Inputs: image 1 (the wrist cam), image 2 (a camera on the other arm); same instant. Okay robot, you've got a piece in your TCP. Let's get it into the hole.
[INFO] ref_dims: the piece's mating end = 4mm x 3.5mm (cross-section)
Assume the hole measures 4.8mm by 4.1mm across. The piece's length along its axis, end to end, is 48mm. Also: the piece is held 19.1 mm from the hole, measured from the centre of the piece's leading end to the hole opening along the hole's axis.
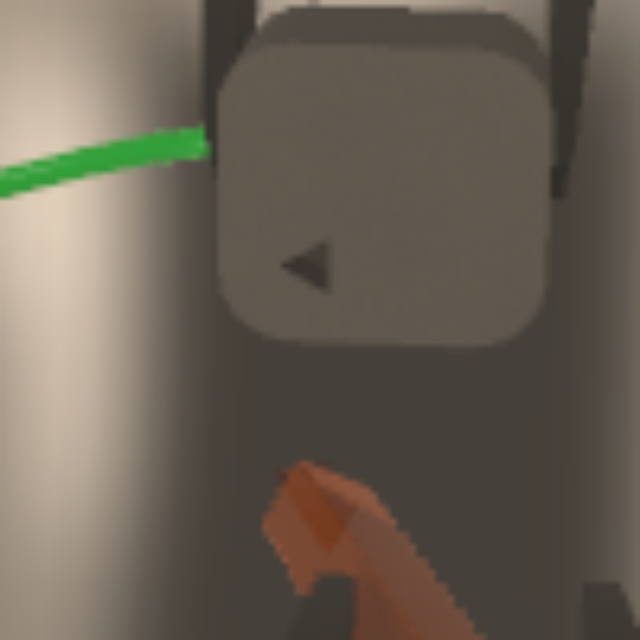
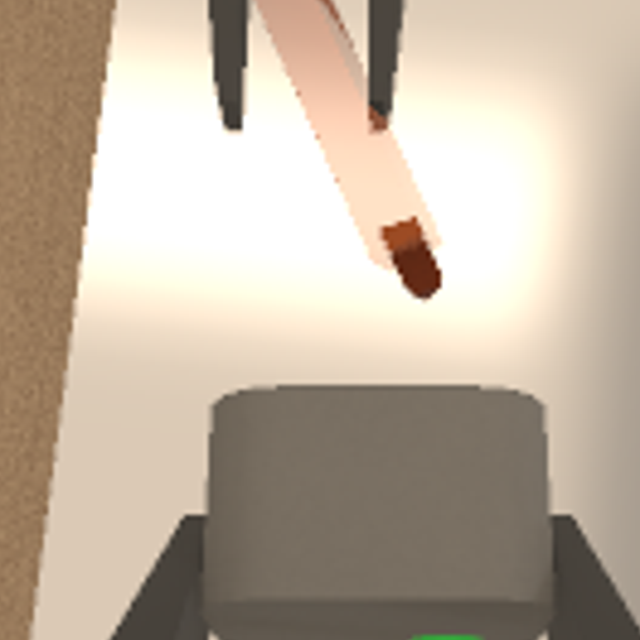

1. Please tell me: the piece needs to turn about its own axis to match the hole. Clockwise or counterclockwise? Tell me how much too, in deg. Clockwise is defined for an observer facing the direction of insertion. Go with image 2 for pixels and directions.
Hard to tell from this view: somewhere between 9° counterclockwise and 41° counterclockwise. A closer look or another angle would help.
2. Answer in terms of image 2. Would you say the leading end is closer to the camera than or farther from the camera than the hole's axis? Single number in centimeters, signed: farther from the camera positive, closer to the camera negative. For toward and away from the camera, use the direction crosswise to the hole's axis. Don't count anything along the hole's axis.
0.93
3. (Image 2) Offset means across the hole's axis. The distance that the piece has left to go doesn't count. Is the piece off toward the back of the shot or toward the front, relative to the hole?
Toward the back
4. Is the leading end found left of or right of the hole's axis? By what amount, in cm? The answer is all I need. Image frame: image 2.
left, 0.12 cm
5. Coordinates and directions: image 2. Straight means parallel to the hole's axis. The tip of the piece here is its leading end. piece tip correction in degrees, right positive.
-22
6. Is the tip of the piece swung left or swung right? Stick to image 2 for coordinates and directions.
It's swung right.
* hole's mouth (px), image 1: [312, 266]
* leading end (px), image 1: [297, 477]
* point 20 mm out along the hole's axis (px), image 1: [284, 359]
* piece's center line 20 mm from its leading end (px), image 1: [385, 612]
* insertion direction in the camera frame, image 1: [-0.01, -0.32, 0.95]
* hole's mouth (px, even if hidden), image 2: [443, 453]
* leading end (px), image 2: [427, 294]
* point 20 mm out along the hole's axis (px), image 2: [438, 246]
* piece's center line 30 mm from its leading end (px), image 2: [319, 56]
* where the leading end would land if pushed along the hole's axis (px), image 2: [430, 482]
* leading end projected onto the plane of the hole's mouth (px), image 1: [321, 375]
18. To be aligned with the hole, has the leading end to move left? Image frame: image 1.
yes
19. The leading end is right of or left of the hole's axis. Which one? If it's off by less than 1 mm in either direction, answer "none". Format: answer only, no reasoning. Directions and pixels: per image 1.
right
